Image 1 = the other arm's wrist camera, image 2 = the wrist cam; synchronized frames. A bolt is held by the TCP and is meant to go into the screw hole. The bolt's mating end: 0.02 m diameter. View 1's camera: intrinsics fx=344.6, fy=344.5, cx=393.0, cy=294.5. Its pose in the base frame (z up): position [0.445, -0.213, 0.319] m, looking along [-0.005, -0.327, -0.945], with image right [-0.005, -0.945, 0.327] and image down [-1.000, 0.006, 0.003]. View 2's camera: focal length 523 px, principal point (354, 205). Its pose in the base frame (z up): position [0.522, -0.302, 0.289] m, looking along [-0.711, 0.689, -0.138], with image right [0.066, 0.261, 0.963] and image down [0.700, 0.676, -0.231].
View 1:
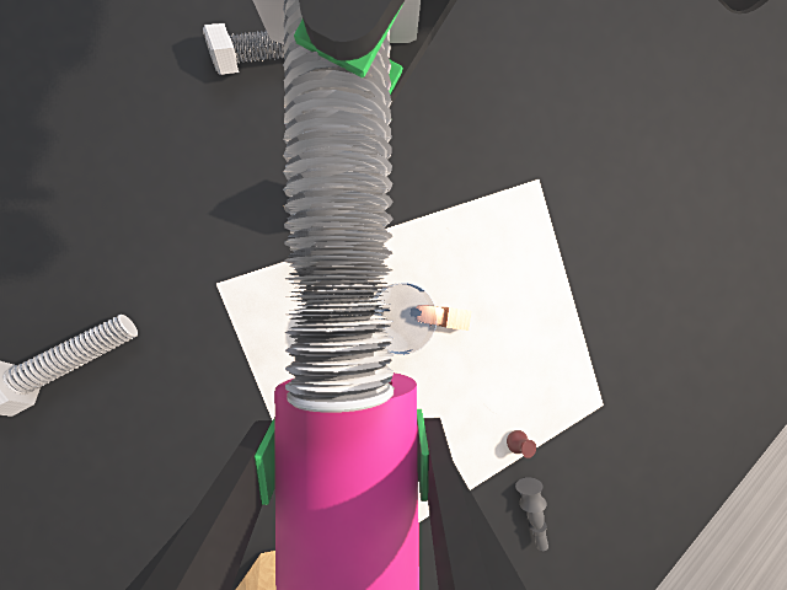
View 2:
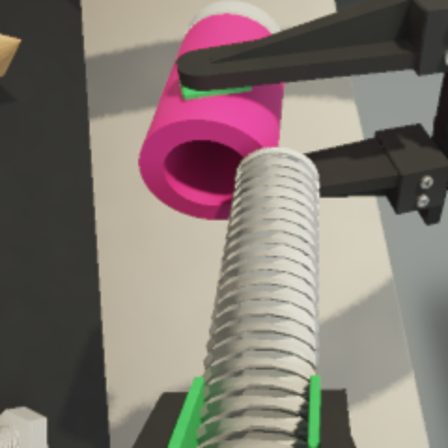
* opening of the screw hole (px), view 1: (347, 383)
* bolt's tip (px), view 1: (341, 396)
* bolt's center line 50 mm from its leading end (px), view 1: (338, 127)
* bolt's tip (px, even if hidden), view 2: (278, 177)
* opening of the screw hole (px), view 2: (208, 174)
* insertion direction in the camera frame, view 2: [-0.05, -0.70, 0.71]
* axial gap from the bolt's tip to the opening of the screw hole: 2 mm
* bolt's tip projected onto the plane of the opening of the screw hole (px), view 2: (278, 172)
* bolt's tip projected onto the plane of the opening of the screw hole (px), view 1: (341, 405)
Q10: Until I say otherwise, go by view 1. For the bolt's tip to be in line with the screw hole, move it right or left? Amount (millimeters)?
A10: right, 1 mm
